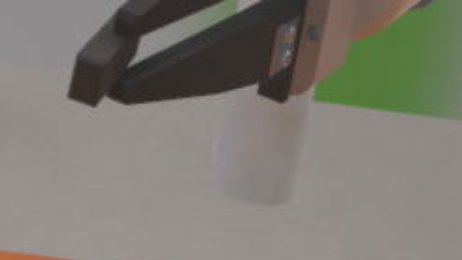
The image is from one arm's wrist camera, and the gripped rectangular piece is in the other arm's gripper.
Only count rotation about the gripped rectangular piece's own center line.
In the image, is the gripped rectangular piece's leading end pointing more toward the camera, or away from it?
Toward
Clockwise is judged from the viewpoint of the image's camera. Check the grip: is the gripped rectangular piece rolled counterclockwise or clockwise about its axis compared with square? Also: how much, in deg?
Clockwise, 6°
